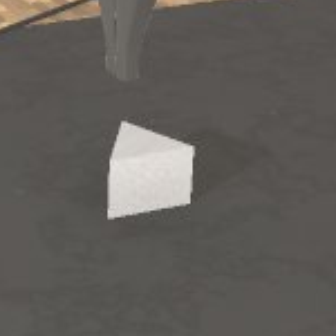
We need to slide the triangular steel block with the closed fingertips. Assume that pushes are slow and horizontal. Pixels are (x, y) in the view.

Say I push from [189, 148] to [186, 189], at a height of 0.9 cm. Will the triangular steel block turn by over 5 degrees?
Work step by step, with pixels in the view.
In the view, it goes mostly down.
The center of mass is at [140, 171]. Projected to the push's height, it's at [140, 183].
The push's line passes right of the center of mass.
Pushing down, right of the center of mass, turns it clockwise.
Answer: Yes
